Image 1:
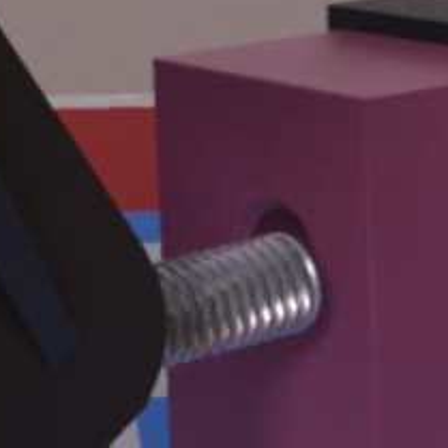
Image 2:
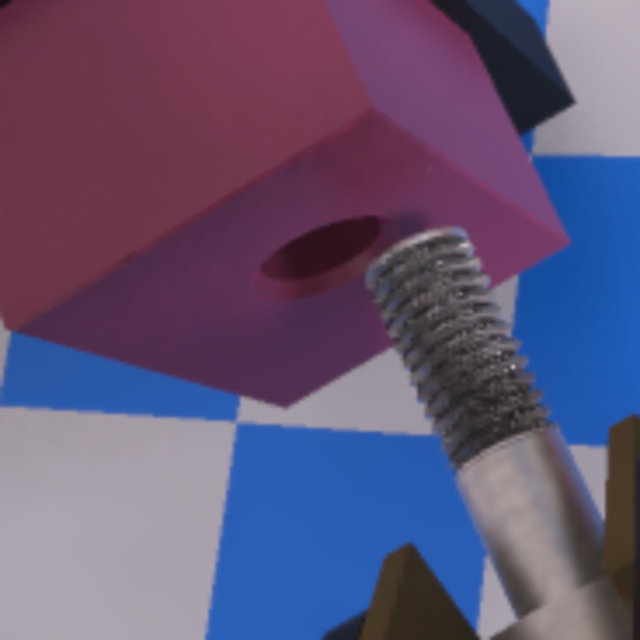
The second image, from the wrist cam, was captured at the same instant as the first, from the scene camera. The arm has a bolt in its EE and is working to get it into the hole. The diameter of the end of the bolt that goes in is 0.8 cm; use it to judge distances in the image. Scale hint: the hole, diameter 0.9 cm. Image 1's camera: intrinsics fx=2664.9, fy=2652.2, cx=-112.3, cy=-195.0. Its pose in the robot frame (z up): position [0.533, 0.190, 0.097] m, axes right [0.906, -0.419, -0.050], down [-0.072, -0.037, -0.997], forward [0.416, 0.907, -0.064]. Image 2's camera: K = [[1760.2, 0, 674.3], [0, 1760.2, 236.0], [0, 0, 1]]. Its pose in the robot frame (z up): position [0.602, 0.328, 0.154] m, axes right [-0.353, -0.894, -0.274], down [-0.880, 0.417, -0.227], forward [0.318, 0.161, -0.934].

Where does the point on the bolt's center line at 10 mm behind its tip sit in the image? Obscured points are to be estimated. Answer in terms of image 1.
(187, 307)

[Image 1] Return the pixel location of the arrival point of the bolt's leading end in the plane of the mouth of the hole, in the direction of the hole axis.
(323, 274)

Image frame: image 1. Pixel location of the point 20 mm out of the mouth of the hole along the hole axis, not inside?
(69, 306)

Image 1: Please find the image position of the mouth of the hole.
(275, 264)

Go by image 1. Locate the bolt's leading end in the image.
(290, 281)

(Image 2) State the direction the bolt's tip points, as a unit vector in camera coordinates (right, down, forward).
[-0.44, -0.85, 0.29]

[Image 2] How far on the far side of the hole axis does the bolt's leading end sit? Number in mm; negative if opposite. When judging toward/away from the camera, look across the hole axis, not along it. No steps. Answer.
-2.2

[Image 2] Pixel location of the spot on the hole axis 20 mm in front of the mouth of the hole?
(437, 512)

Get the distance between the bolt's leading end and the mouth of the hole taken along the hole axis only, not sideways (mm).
3.2 mm

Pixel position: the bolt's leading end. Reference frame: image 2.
(414, 254)

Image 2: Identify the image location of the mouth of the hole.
(327, 259)

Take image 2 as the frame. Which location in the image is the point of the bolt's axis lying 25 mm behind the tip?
(566, 583)

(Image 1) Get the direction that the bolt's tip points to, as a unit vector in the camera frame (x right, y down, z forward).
[0.87, -0.12, 0.49]

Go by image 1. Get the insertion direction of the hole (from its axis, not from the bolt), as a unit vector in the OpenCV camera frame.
[0.86, -0.08, 0.50]

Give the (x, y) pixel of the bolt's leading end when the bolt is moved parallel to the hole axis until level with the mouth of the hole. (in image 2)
(397, 215)

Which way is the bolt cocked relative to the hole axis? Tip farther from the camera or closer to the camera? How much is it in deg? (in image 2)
Closer, 3 deg
